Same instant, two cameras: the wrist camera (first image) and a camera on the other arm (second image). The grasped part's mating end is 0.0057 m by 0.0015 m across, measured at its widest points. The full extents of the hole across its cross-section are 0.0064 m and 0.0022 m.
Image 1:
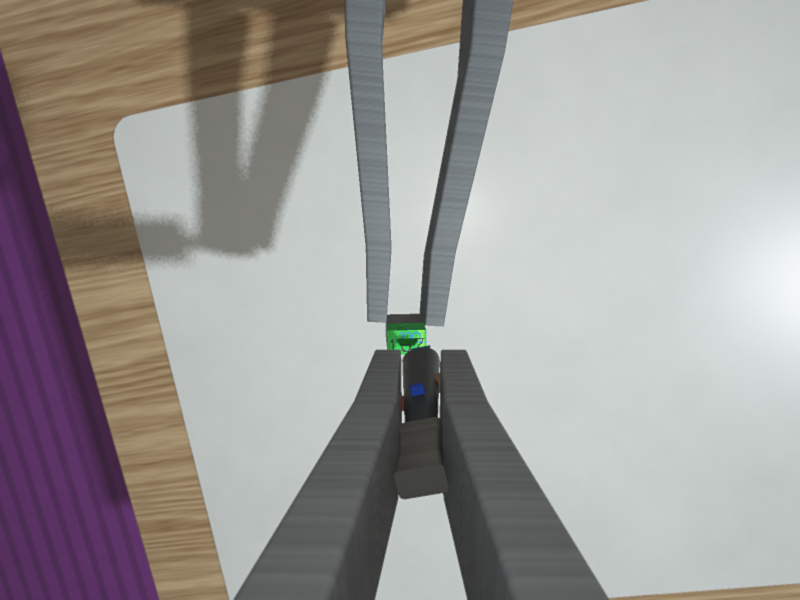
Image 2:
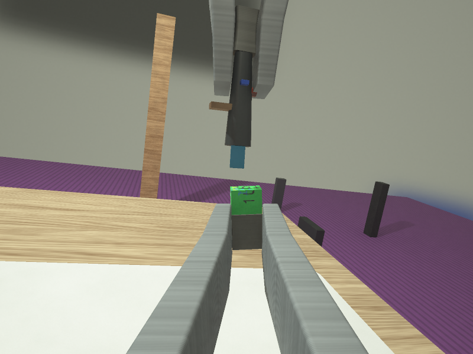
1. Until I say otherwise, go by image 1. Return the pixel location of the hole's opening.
[407, 342]
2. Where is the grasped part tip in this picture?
[421, 349]
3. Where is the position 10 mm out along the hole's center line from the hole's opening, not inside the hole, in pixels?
[409, 351]
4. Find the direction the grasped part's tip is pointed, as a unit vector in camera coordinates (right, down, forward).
[0.03, -0.31, 0.95]
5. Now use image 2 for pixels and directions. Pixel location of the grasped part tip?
[236, 168]
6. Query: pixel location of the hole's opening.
[245, 188]
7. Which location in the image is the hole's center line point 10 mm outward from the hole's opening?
[245, 162]
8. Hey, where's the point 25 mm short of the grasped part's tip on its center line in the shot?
[240, 102]
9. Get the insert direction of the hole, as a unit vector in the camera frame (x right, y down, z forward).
[0.02, 0.98, 0.18]
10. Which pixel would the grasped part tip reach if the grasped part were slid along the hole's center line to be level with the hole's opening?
[236, 188]
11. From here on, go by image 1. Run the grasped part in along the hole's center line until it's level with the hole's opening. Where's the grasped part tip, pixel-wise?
[418, 341]
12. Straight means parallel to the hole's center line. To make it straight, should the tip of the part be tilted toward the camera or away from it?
The tip should be tilted 6° away from the camera.
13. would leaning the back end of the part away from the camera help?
no
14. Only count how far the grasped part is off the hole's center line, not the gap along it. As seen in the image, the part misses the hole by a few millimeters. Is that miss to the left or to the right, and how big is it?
To the right, 3.3 mm
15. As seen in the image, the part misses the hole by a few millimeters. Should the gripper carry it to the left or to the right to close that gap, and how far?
To the left, 3.3 mm
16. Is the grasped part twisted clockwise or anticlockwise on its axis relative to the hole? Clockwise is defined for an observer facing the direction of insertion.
Anticlockwise
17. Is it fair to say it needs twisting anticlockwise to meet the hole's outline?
No
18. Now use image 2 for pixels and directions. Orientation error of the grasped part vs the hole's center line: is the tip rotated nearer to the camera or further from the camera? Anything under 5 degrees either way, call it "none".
Nearer
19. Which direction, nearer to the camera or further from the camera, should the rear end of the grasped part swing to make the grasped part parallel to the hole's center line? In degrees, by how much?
8 degrees nearer
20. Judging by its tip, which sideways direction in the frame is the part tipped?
Left
